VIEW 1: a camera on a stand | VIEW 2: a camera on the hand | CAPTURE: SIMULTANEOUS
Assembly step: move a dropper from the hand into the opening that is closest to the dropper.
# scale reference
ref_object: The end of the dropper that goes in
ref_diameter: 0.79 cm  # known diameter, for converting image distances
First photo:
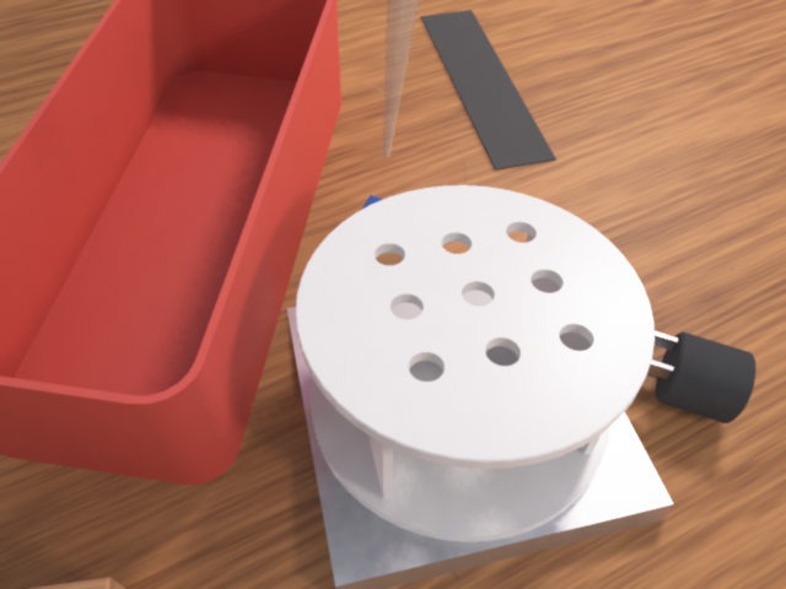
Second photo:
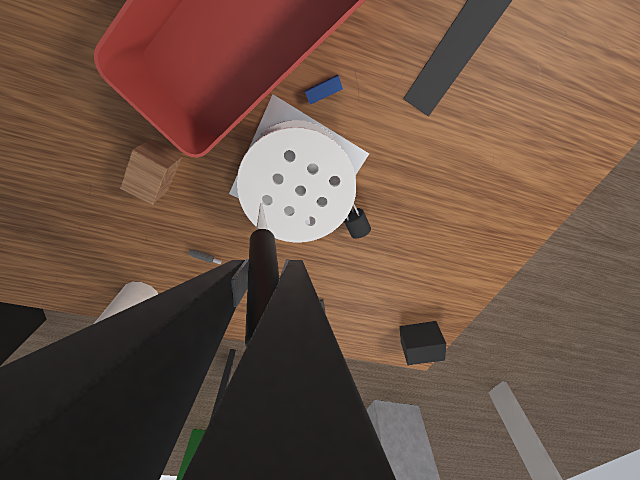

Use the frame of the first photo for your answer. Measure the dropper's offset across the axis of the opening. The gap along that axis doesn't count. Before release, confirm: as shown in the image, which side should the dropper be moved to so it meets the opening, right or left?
Right
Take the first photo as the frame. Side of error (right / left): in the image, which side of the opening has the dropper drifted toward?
Left
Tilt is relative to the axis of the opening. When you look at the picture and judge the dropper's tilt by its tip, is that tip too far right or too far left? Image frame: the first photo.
The tip is too far left.
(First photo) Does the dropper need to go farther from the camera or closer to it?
Farther from the camera, by 4.5 mm.
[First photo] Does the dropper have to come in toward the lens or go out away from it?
out
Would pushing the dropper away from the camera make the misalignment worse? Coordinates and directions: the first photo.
No
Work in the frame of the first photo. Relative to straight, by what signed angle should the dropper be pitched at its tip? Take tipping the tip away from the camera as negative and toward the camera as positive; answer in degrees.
-5°
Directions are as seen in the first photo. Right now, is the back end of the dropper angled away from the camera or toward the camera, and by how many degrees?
Away from the camera, 5 degrees
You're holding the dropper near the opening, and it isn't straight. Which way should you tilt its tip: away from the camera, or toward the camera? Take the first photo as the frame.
away
